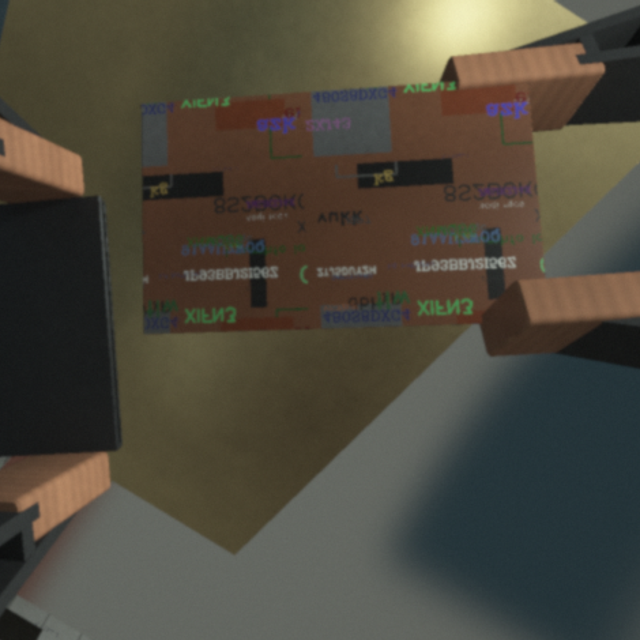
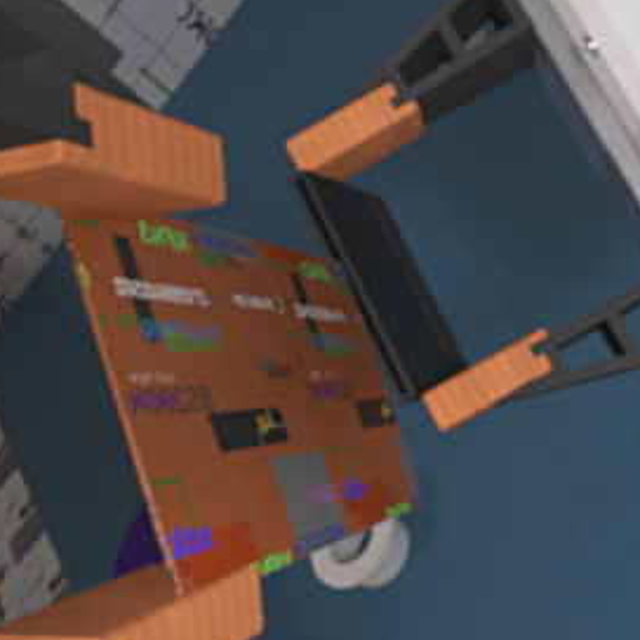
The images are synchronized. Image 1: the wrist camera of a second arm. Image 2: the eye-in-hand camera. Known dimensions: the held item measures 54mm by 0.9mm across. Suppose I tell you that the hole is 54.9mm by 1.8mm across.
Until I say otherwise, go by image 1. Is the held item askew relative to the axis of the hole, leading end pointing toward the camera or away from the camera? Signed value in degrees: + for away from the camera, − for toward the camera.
1

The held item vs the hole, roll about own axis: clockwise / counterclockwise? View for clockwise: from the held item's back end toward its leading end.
clockwise

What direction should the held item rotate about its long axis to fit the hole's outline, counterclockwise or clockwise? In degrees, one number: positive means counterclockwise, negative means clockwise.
7

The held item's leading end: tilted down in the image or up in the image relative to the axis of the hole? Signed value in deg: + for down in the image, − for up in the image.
-2

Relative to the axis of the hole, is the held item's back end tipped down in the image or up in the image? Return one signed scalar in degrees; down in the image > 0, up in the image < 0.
2

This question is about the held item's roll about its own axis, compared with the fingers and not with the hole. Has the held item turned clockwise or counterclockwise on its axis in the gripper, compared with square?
counterclockwise
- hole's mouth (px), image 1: [112, 323]
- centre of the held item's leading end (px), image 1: [142, 216]
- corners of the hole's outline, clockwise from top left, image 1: [102, 205], [104, 207], [121, 439], [119, 440]
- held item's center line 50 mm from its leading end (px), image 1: [366, 205]
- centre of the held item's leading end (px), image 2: [381, 382]
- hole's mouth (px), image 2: [350, 284]
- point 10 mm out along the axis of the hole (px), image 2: [331, 282]
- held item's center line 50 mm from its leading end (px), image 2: [264, 386]
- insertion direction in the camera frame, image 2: [0.33, -0.03, 0.94]
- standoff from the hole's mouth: 9 mm
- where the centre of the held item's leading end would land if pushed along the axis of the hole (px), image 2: [396, 379]
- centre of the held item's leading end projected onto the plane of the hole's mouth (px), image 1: [105, 220]
